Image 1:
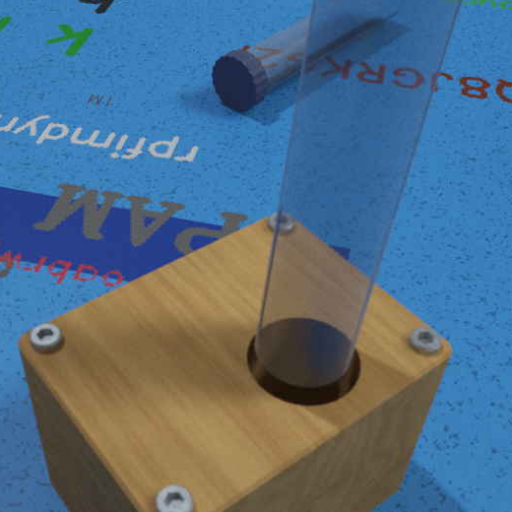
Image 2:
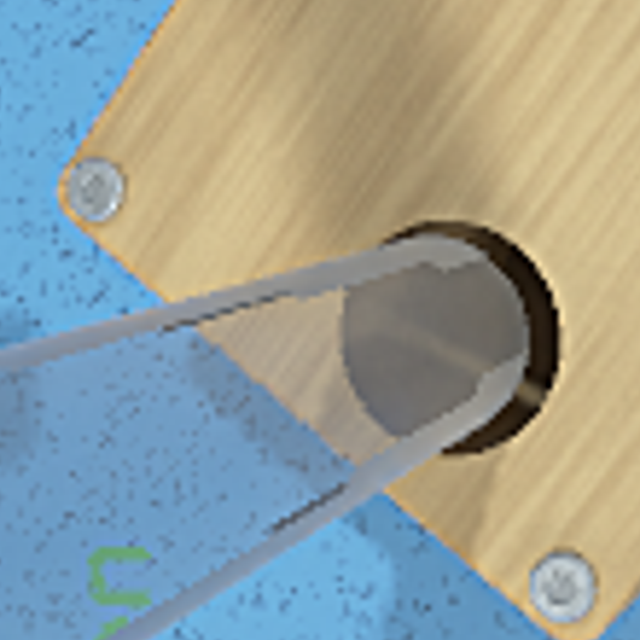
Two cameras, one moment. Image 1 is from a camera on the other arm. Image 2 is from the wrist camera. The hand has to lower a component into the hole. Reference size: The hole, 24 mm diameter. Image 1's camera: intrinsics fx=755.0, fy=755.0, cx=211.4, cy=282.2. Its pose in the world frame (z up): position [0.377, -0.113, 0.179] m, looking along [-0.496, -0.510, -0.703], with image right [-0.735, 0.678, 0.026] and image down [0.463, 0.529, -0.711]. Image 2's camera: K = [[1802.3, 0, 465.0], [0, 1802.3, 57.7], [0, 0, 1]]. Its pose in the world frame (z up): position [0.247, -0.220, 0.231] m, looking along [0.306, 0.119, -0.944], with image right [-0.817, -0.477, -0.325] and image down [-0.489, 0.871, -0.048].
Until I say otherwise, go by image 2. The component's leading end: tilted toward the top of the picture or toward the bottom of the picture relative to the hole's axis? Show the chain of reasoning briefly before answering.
Leading end at (435, 334)
50 mm back along its center line: (224, 428)
If it were straight, that would be at (207, 398)
The difference has a component of 33.0 px toward the bottom of the picture
At about 13.58 px/mm, that's 33.0 / 13.58 = 2.4 mm
Its back end leans asin(2.4 / 50) = 3° that way, so its leading end points toward the top of the picture
Answer: up
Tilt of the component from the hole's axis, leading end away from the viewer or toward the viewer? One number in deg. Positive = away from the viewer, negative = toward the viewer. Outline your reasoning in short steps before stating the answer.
Leading end at (435, 334)
50 mm back along its center line: (224, 428)
If it were straight, that would be at (207, 398)
The difference has a component of 9.3 px toward the viewer
At about 12.06 px/mm, that's 9.3 / 12.06 = 0.8 mm
Its back end leans asin(0.8 / 50) = 1° that way, so its leading end points away from the viewer
Answer: 1
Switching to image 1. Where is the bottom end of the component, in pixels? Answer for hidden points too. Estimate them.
(301, 352)
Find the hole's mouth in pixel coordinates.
(303, 359)
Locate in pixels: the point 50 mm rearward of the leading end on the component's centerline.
(350, 150)
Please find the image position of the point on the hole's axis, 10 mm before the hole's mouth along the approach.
(309, 327)
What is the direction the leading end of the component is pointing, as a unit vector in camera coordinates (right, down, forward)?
[-0.07, 0.72, 0.69]
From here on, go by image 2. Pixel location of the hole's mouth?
(448, 337)
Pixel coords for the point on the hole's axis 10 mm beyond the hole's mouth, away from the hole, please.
(413, 347)
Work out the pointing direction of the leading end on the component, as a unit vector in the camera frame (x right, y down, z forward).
[0.30, 0.01, 0.95]
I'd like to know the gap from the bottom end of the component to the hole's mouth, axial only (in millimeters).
2.7 mm
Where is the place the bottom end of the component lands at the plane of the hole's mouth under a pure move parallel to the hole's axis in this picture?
(444, 331)
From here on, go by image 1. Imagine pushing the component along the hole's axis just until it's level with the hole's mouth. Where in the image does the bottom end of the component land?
(300, 360)
